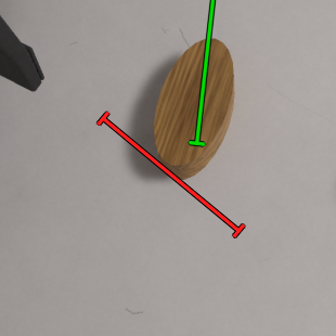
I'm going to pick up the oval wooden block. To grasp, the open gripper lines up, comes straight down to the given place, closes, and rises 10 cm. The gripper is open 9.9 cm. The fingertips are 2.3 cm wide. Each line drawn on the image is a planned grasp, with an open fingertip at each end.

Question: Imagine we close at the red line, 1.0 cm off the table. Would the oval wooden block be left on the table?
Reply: Yes
